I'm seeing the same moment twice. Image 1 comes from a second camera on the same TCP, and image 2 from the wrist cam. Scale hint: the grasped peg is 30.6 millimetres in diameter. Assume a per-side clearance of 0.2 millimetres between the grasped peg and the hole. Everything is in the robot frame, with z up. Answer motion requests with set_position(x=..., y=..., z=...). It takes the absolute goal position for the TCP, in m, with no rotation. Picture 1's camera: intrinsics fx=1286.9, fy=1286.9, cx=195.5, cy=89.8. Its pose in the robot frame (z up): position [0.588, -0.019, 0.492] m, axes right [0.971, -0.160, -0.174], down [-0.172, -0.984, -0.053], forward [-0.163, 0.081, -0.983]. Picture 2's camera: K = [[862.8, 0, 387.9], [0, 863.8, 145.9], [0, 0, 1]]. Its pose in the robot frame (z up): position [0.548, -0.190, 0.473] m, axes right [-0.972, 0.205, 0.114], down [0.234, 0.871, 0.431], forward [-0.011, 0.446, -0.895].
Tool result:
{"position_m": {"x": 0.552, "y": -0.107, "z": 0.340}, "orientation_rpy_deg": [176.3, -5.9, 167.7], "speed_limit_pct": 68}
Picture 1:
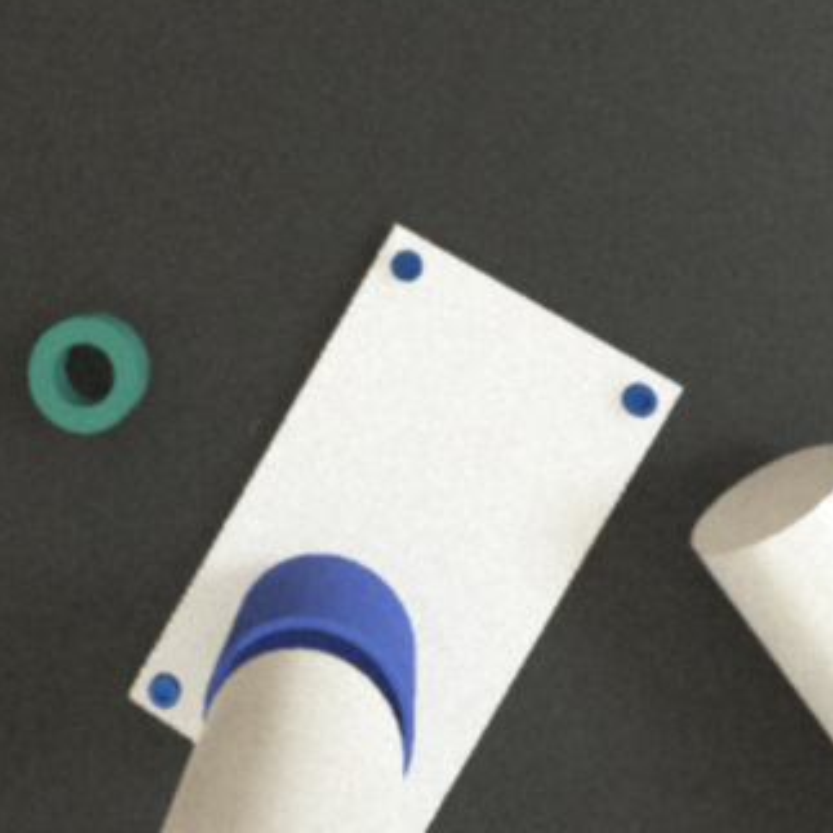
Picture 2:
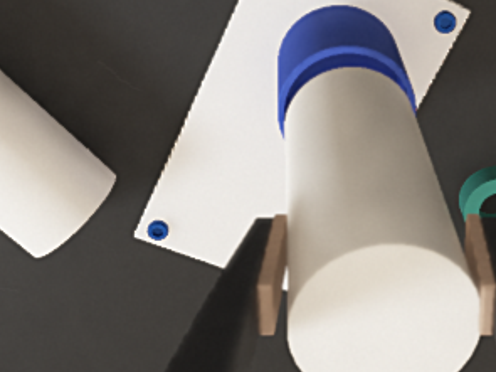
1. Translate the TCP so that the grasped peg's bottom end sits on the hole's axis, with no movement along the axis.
set_position(x=0.552, y=-0.107, z=0.340)
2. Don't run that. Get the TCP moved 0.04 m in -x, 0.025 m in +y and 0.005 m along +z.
set_position(x=0.512, y=-0.082, z=0.345)
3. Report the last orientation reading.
[176.3, -5.9, 167.7]
